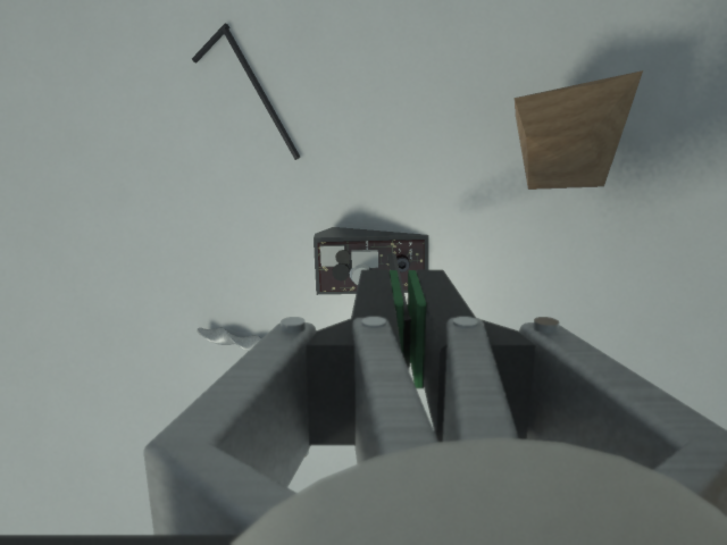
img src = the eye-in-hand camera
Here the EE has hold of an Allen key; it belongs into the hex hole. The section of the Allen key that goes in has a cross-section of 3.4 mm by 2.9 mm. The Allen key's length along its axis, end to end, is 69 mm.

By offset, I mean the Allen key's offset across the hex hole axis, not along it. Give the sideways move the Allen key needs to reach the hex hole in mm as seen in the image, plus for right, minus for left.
+6 mm

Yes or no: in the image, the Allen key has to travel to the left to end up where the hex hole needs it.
No

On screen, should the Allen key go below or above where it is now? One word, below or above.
below

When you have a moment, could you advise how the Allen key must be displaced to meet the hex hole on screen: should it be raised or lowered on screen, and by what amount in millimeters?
Lowered, 10 mm

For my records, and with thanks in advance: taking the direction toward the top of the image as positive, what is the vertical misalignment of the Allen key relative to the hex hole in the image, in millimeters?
+10 mm
